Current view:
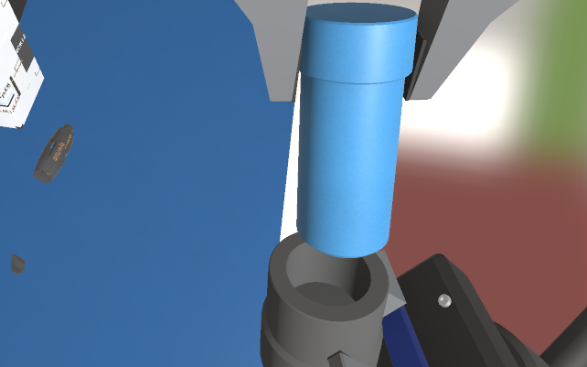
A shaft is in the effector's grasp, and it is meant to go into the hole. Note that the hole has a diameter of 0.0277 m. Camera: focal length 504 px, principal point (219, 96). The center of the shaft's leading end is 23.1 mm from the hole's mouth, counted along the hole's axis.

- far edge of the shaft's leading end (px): (344, 213)
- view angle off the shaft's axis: 56°
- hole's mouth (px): (327, 270)
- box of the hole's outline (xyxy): [286, 239, 370, 305]
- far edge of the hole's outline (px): (332, 240)
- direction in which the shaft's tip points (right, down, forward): [0.03, 0.94, 0.33]
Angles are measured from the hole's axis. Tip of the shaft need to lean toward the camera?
No
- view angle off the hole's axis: 43°
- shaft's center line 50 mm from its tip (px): (351, 73)
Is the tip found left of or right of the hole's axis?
right
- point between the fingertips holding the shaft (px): (347, 95)
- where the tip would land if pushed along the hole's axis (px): (333, 287)
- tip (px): (341, 234)
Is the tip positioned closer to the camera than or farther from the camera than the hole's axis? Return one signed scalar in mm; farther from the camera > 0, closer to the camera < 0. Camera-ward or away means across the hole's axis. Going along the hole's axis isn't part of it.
-6.4
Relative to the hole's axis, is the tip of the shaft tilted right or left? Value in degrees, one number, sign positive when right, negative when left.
4
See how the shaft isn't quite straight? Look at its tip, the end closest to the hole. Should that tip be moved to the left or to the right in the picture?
Left
